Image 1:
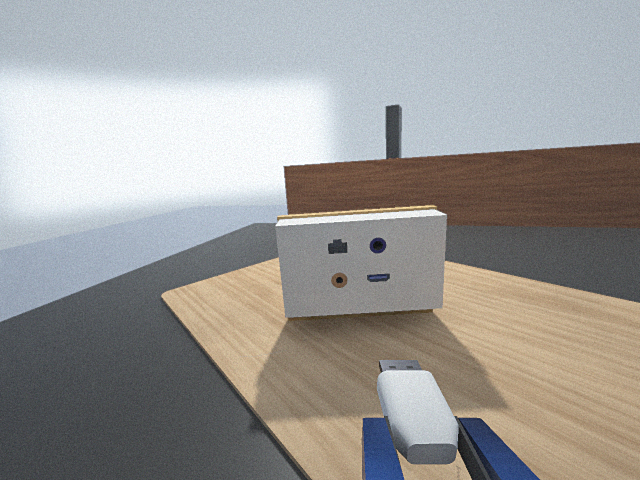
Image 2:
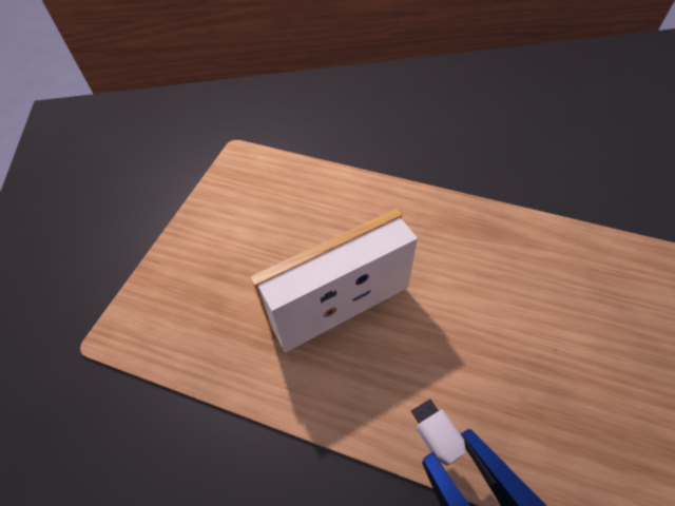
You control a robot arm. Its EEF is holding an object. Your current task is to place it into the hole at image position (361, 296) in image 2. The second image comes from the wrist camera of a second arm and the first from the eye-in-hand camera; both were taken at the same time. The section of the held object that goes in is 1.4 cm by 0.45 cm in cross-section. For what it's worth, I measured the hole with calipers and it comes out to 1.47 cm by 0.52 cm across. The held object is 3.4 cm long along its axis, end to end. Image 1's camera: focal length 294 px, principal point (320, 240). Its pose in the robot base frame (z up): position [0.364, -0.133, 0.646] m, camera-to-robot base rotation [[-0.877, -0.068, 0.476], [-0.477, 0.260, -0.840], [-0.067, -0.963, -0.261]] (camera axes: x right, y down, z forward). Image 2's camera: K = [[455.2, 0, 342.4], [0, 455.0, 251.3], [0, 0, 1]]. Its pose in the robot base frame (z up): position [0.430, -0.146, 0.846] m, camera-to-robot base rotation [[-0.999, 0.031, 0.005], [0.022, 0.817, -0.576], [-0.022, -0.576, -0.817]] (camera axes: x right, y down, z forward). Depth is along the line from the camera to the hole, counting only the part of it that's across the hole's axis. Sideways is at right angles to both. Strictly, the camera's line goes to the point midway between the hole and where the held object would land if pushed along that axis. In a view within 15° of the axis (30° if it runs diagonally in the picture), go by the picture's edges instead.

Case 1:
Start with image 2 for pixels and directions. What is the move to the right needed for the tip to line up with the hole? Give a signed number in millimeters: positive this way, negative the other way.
+8.2

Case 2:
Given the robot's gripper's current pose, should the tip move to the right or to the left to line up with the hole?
Right

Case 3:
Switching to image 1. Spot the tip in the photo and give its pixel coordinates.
(397, 364)

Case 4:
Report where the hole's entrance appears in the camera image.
(378, 277)

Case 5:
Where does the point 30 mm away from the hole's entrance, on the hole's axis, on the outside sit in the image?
(389, 299)

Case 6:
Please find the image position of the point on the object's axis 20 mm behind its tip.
(414, 408)

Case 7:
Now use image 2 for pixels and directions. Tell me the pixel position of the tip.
(420, 405)

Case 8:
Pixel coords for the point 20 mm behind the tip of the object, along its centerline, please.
(440, 435)

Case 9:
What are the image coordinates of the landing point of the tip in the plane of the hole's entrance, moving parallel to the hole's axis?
(351, 301)

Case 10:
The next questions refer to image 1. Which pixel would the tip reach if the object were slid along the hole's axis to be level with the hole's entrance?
(365, 279)
